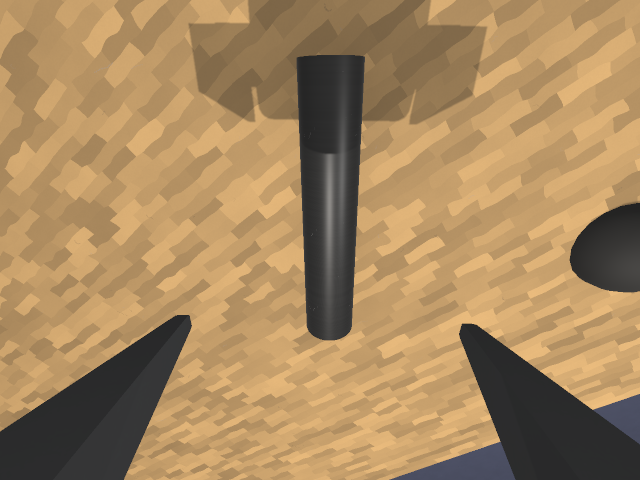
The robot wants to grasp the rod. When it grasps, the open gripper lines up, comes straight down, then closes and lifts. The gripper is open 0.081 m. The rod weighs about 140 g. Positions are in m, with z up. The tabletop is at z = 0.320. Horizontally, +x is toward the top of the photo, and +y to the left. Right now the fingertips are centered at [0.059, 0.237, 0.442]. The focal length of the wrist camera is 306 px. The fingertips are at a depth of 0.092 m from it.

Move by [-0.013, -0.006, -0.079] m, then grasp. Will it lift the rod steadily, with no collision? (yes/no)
no

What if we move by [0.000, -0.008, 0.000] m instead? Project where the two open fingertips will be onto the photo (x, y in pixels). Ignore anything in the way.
[218, 320] and [488, 329]

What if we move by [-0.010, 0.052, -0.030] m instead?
[98, 285] and [296, 291]

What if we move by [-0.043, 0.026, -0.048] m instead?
[195, 319] and [354, 323]

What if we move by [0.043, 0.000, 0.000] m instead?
[156, 182] and [498, 189]
